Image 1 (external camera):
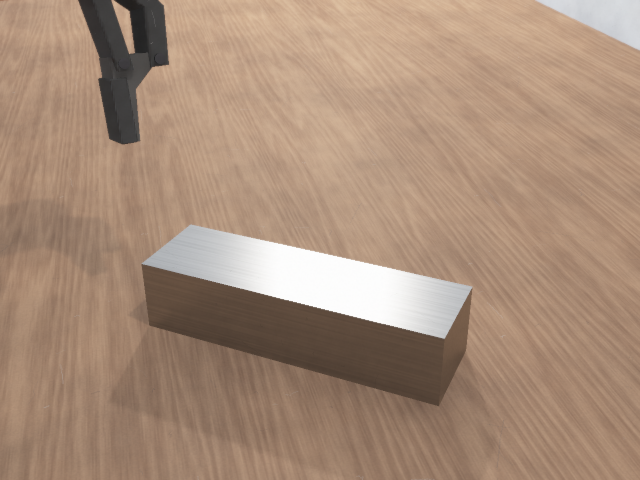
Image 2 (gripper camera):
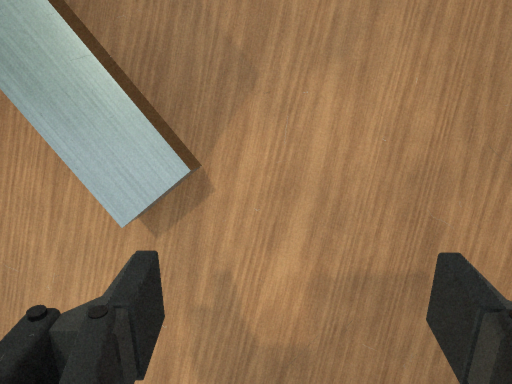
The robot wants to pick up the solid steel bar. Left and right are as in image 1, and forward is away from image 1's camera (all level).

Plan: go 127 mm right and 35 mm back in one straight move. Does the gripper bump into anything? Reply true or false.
false
